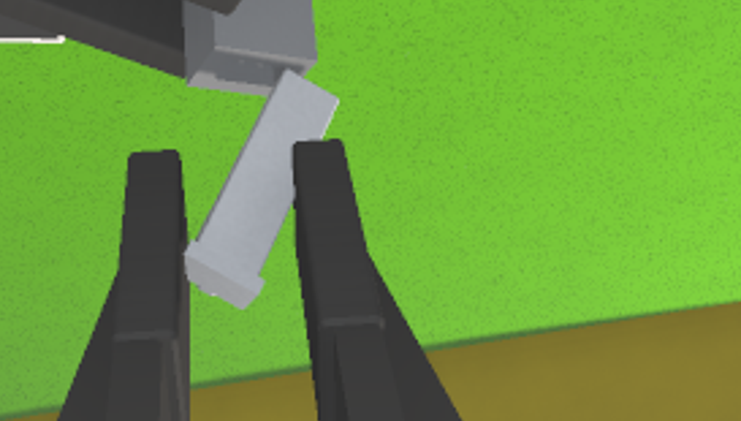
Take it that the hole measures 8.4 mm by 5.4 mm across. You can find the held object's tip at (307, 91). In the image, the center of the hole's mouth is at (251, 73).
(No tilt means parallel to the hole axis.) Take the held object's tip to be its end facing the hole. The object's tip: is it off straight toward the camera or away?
Away, by 13°.

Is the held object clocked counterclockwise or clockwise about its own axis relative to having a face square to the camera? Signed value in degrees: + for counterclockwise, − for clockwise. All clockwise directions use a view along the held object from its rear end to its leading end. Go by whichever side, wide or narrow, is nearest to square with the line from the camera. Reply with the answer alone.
-7

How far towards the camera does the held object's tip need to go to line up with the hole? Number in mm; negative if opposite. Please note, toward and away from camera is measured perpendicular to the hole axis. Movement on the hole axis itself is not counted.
2.5

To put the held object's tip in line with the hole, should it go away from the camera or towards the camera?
Towards

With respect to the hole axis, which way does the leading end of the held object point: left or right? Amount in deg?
Right, 25°

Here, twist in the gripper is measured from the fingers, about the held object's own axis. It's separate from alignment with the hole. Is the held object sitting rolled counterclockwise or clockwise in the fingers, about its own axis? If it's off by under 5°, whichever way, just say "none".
Clockwise

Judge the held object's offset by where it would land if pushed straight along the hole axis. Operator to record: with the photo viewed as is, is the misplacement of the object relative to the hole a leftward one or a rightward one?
Rightward

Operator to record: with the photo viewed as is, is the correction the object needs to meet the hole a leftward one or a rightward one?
Leftward

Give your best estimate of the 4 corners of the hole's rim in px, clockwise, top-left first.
(228, 59), (289, 67), (273, 87), (213, 79)

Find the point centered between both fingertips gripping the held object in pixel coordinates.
(239, 200)

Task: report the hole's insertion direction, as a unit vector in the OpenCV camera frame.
[-0.07, -0.90, 0.42]

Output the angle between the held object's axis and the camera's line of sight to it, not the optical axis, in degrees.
54°

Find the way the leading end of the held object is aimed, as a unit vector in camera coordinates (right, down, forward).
[0.37, -0.75, 0.55]

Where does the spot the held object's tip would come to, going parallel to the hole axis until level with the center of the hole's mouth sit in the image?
(305, 78)
